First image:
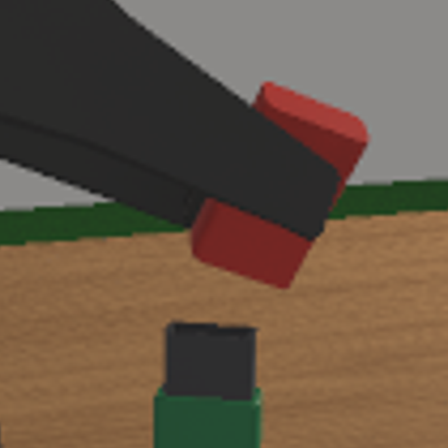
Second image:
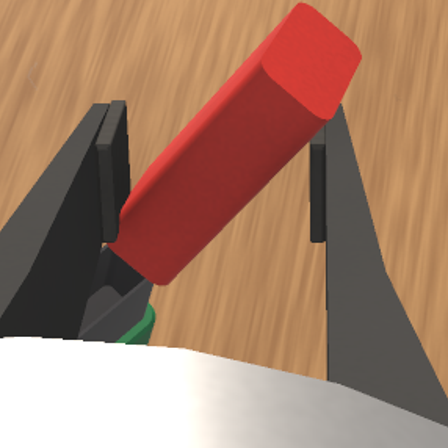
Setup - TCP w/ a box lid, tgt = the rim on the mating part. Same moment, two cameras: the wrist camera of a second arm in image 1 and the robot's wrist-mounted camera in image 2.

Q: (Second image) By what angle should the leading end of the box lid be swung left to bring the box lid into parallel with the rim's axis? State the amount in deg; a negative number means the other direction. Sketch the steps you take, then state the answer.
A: Leading end at [158, 223]
30 mm back along its center line: [295, 77]
If it were straight, that would be at [197, 84]
The difference has a component of 96.8 px right
At about 8.43 px/mm, that's 96.8 / 8.43 = 11.5 mm
Its back end leans asin(11.5 / 30) = 23° that way, so its leading end points left
Final answer: -23
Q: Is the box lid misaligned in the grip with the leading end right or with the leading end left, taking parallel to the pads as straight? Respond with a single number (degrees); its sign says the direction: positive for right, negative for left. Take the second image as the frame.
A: -38
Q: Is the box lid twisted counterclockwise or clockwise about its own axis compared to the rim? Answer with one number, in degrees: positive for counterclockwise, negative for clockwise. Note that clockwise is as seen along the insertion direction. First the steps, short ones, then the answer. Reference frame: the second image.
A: Across its leading end, its midline runs from [126, 197] to [189, 249]
Matched to the rim, that would run from [132, 192] to [184, 254]
So it's rolled about 17° counterclockwise
Final answer: +17
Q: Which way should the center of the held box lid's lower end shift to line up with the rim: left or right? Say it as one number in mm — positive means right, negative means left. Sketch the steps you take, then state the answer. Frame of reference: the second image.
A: Leading end at [158, 223], rim at [94, 288]
Gap along the axis ≈ 15.2 mm
Pushed straight on, it lands at [141, 281]
Its miss has a component of 44.3 px right
Scale that way ≈ 7.23 px/mm
Offset = 44.3 / 7.23 = 6.1 mm
Final answer: -6.1
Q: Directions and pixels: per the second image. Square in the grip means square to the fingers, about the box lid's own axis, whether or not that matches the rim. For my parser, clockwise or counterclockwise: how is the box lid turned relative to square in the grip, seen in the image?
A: clockwise
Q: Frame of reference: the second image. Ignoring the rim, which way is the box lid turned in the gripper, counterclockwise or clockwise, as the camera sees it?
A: It's turned clockwise in the gripper.
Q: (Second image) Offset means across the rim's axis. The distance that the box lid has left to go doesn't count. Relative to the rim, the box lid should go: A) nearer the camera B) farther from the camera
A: A
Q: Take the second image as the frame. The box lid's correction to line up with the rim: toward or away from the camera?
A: Toward
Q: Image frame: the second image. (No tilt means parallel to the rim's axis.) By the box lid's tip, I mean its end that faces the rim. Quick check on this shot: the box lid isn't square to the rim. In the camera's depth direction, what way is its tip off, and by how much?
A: Toward the camera, 16°
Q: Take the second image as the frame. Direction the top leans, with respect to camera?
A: Away from the camera.
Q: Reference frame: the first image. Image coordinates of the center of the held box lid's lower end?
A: [238, 261]
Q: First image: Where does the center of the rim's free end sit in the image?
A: [210, 329]
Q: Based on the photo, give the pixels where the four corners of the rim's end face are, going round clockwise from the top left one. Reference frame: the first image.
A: [169, 320], [257, 326], [253, 338], [162, 332]
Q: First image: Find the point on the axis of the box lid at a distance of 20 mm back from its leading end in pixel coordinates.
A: [283, 175]
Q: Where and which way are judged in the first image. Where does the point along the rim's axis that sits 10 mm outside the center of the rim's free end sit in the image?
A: [211, 281]
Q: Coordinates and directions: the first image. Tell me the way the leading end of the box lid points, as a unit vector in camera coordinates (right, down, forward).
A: [-0.40, 0.71, 0.59]
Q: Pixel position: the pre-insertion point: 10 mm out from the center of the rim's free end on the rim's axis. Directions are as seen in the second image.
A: [102, 251]
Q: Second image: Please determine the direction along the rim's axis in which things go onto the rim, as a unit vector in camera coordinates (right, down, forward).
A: [-0.24, 0.64, 0.73]
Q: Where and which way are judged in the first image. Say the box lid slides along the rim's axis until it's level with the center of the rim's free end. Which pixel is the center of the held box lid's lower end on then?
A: [236, 336]
